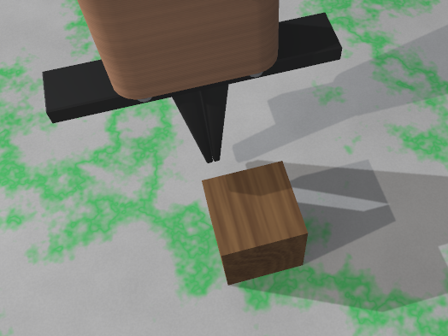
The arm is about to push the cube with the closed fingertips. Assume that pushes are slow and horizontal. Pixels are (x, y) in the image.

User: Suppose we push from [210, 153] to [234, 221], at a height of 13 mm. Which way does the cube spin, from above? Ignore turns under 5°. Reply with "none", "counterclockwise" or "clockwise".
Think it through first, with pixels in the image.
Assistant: In the image, it goes mostly down.
The center of mass is at [254, 224].
The push's line passes left of the center of mass.
Pushing down, left of the center of mass, turns it counterclockwise.
Answer: counterclockwise
